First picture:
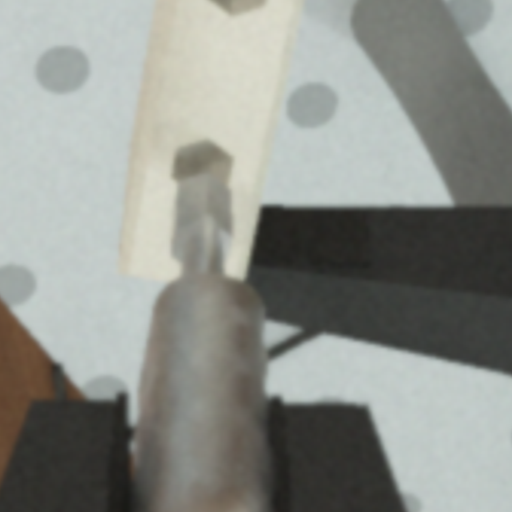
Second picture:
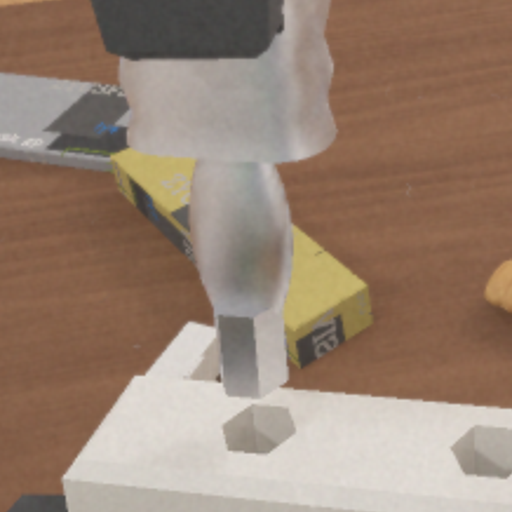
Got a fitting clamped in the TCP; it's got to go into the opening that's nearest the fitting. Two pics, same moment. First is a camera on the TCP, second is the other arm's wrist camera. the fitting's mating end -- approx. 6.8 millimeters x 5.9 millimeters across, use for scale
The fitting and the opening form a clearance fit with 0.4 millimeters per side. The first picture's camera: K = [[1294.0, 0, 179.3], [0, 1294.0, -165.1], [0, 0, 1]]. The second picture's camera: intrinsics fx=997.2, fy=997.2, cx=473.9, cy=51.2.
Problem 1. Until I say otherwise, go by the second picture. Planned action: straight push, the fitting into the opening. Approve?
Yes. It's lined up and straight, so slide it straight in.
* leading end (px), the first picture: x=202, y=197
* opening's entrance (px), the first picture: x=202, y=167
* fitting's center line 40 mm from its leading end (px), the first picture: x=199, y=480
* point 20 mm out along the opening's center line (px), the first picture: x=202, y=278
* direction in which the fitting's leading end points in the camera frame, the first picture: [0.02, -0.29, 0.96]
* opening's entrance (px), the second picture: x=259, y=428
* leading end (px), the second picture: x=254, y=378
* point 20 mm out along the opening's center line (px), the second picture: x=241, y=251
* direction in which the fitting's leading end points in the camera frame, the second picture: [0.00, 0.94, 0.34]
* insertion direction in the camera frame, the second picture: [0.01, 0.94, 0.34]
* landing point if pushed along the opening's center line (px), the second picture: x=259, y=428
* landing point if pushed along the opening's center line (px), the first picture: x=202, y=167
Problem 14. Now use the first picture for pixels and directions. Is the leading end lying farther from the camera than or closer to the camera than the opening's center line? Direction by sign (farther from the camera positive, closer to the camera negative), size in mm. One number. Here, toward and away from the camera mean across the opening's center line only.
0.0
